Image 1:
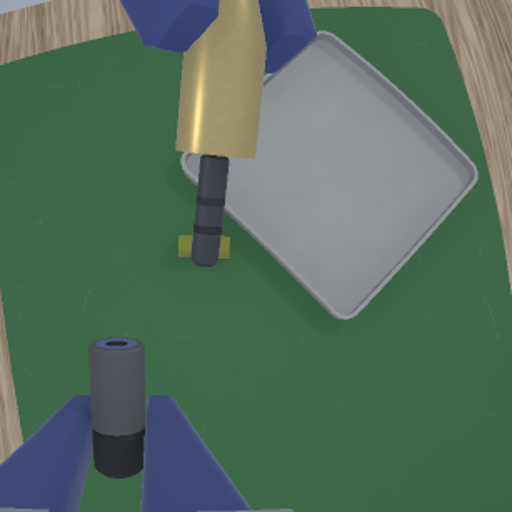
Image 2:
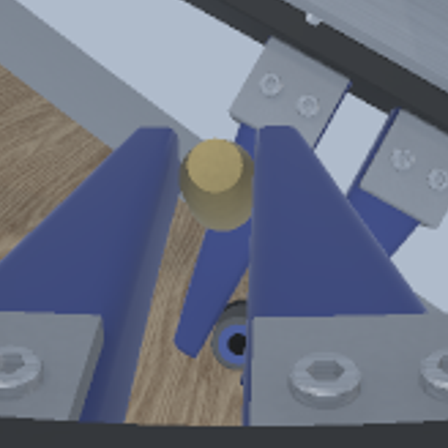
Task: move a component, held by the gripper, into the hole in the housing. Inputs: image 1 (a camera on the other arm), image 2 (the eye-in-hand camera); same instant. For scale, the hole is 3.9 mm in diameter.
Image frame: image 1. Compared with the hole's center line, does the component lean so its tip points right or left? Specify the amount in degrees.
left, 4 deg
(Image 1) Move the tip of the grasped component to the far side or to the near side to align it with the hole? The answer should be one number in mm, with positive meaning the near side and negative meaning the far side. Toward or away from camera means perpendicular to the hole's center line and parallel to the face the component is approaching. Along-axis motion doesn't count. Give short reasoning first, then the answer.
Tip at [203, 264], hole at [116, 343]
Gap along the axis ≈ 15.4 mm
Pushed straight in, it lands at [201, 380]
Its miss has a component of 36.5 px to the near side
Scale that way ≈ 1.82 px/mm
Offset = 36.5 / 1.82 = 20.1 mm
Answer: -20.1
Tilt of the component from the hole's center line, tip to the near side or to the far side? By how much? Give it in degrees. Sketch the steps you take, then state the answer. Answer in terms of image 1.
If it were straight, the component would be seen about 85° from end-on
It's seen about 75° from end-on
Its tail end leans 85 - 75 = 10° to the near side, so its tip points to the far side
Answer: far side, 10 deg
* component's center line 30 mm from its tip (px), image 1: [227, 25]
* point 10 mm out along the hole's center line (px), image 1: [115, 285]
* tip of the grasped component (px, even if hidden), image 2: [225, 212]
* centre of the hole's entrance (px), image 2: [238, 344]
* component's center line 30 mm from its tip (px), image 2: [216, 173]
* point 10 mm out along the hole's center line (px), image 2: [235, 356]
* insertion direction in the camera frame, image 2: [0.00, 0.12, 0.99]
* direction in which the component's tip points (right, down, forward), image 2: [-0.02, 0.30, 0.95]
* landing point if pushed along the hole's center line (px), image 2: [230, 209]
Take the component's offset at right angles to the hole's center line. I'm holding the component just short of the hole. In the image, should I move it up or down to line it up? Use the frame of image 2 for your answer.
down
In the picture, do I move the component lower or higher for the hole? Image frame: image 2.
Move it lower in the picture.
